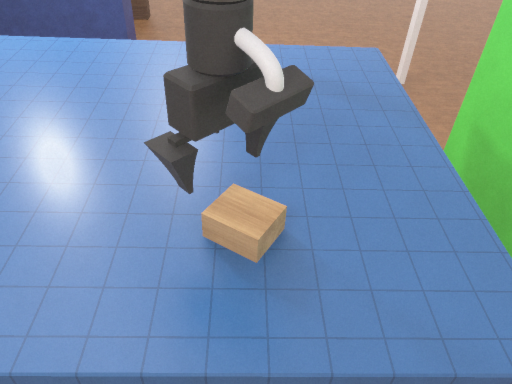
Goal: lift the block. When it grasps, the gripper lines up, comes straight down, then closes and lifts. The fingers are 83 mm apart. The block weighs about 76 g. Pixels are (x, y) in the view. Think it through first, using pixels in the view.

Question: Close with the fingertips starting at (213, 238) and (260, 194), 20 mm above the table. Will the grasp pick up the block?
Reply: Way in: clear.
The fingers overlap it by 13 mm from their tips.
Width at the pads: 58 mm
Once gripped, the pads press on it head-on.
Weight: about 76 g
Center of mass: (244, 221), 8 mm horizontally from the middle of where it's gripped
The pads can hold that.
Answer: Yes.
